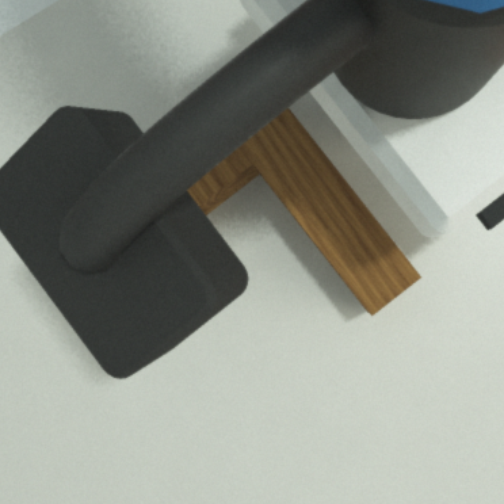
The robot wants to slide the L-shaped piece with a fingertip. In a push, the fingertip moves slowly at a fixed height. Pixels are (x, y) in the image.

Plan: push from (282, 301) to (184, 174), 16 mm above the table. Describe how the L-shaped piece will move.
It slides, and turns clockwise by about 20° (seen from above).
